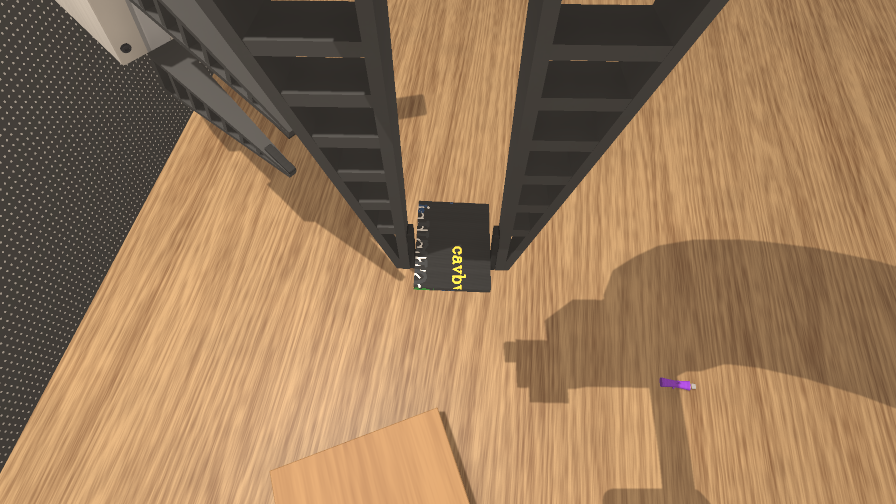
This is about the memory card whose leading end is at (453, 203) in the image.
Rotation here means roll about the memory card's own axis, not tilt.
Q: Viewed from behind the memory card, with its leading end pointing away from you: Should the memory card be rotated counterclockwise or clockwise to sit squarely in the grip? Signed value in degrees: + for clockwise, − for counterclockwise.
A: -3
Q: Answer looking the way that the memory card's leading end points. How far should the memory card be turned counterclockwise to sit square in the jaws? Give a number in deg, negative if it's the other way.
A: 3
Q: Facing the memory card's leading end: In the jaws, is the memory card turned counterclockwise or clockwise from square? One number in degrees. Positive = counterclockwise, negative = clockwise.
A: 3
